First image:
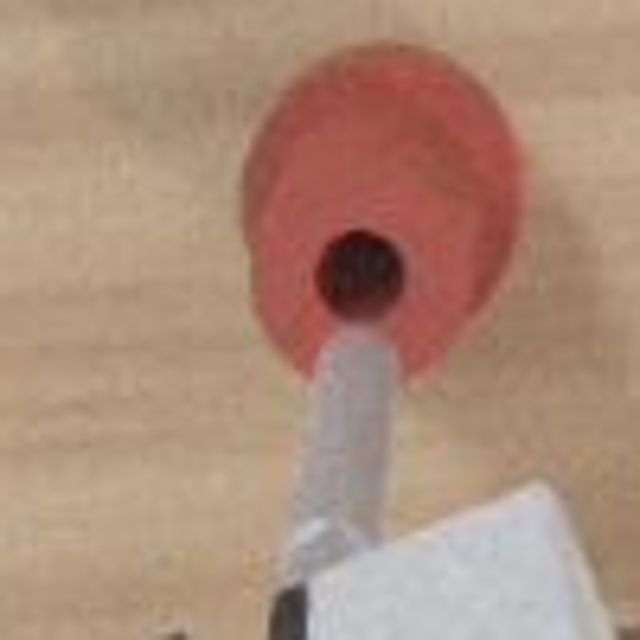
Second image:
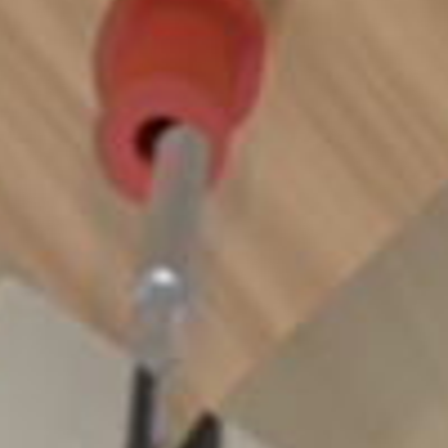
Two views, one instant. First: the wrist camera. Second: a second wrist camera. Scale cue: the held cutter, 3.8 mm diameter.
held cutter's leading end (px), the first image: [357, 367]
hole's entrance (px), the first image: [360, 276]
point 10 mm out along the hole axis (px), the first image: [346, 327]
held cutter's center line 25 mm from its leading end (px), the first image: [330, 551]
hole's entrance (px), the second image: [160, 142]
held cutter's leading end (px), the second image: [183, 149]
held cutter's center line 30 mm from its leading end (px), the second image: [156, 320]
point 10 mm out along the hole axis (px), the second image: [149, 194]
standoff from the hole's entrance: 0.0058 m
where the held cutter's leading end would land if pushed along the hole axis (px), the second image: [188, 121]
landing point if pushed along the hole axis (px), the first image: [365, 337]
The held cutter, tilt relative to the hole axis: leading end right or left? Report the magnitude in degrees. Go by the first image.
left, 1°
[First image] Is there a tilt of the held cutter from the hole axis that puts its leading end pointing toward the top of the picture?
yes
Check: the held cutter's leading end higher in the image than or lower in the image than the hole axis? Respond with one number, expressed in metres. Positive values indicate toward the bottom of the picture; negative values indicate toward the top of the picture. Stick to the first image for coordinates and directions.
0.0028
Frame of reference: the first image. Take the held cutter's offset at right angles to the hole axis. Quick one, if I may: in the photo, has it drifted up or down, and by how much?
Down, 2.8 mm
